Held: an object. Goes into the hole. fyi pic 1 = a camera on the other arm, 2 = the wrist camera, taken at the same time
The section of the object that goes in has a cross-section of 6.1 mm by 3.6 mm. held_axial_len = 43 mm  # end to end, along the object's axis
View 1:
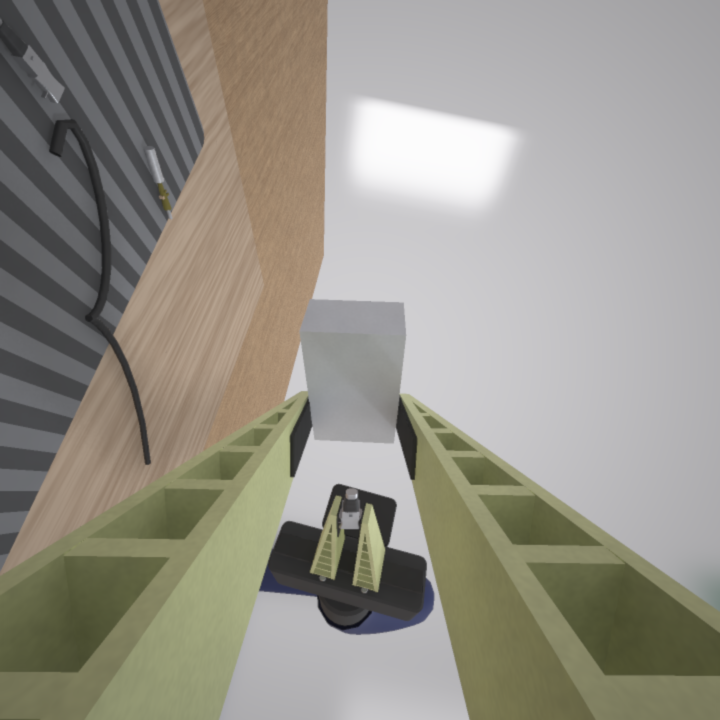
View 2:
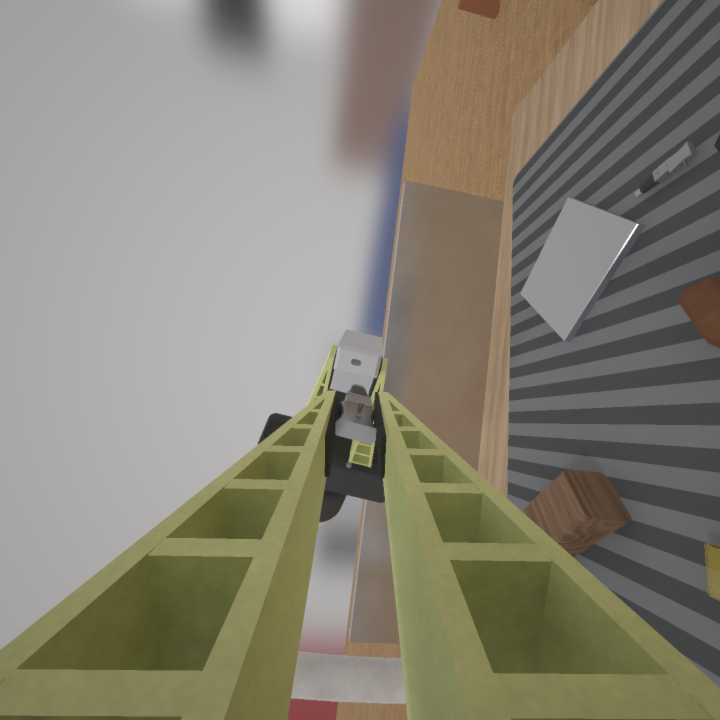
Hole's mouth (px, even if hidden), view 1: (358, 427)
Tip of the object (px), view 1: (351, 491)
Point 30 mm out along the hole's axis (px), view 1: (358, 471)
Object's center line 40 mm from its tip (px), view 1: (350, 521)
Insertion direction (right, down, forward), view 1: [0.01, -0.76, -0.65]
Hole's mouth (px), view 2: (356, 362)
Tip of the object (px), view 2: (357, 388)
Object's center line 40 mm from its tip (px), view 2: (355, 427)
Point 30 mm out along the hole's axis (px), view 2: (351, 378)
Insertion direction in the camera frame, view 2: [0.05, -0.27, 0.96]
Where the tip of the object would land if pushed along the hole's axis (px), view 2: (364, 351)
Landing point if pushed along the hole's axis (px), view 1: (349, 410)
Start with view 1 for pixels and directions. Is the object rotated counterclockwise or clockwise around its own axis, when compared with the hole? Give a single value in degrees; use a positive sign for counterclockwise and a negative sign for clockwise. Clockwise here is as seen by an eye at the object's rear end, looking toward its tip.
-4.1
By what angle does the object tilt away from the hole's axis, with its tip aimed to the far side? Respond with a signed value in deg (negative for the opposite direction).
-3.6
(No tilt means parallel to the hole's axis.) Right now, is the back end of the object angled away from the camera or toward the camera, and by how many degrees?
Away from the camera, 3.6 degrees
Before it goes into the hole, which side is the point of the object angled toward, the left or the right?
It's angled toward the right.
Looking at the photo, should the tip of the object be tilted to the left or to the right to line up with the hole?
To the left.
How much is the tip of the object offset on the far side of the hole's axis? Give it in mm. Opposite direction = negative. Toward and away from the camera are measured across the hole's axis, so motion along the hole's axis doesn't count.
8.4
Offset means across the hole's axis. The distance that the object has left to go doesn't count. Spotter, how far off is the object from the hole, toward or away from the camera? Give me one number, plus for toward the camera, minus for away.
-8.4 mm
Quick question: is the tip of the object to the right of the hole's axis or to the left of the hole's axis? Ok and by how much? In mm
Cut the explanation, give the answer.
Left, 3.1 mm
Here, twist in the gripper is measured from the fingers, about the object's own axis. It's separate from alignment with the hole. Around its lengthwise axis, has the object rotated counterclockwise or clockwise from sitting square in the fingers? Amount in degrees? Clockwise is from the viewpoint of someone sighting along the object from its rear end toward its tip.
Clockwise, 14.2°
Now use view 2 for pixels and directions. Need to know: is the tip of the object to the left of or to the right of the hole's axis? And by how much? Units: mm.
Right, 3.7 mm
